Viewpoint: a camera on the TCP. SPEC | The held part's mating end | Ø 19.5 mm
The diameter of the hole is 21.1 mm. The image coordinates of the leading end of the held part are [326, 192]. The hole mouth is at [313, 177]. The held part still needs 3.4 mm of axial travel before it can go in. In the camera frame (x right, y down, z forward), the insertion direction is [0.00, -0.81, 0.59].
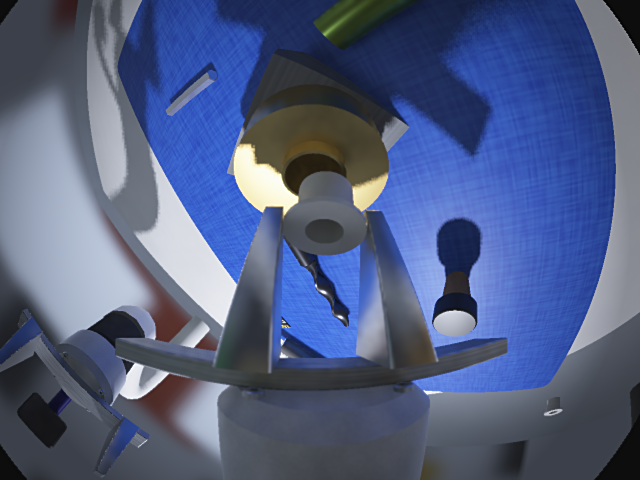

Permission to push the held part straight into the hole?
No. Tilt the held part's rear end 4.1° right and 2.9° farther from the camera, pivoting on its leading end. Shift the held part 4.2 mm left and 4.8 mm closer to the camera. Then guide it straight in.

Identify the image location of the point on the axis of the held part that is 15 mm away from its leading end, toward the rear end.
[324, 224]

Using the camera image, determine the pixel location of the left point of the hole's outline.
[284, 178]

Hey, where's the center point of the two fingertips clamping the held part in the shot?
[324, 212]

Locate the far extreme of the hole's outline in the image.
[315, 197]

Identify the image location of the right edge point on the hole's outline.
[343, 176]

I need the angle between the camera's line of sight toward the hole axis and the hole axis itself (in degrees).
40.1°

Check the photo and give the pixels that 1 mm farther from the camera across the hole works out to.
2.1

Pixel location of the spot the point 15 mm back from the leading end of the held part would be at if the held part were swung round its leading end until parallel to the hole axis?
[328, 225]
